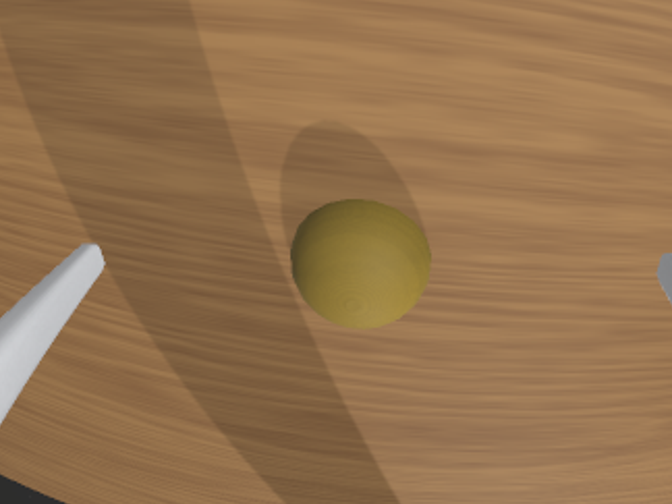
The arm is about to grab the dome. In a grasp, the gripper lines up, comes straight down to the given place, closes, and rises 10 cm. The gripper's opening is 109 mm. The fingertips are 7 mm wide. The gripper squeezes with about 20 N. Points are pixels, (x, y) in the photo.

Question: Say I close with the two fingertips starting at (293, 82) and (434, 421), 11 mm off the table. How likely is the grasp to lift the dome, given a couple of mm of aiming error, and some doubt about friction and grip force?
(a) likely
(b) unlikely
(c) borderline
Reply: c
